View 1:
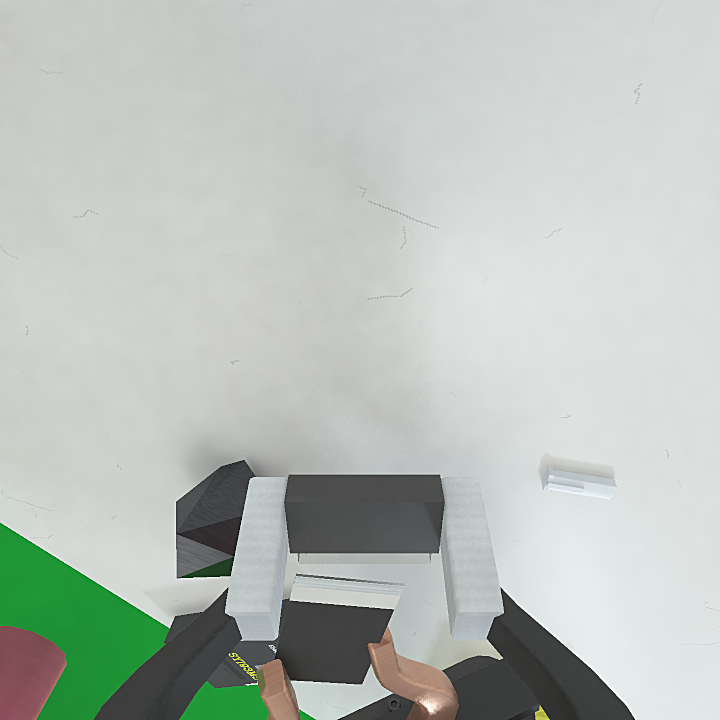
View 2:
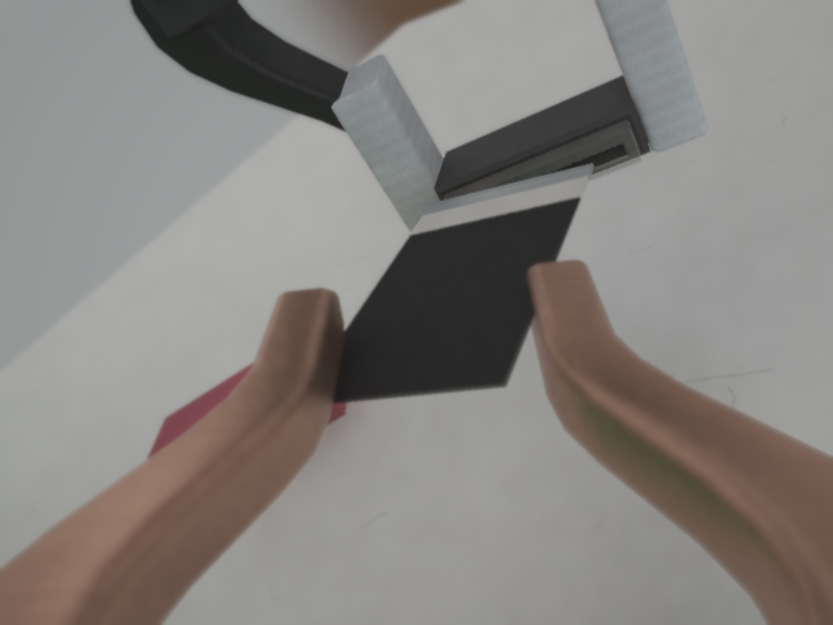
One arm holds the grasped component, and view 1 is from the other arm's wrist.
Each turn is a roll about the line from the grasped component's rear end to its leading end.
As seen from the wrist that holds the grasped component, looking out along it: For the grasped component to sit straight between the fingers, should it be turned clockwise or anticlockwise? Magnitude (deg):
clockwise, 18 degrees
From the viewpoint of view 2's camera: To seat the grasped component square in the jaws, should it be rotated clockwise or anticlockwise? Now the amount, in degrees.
clockwise, 18 degrees
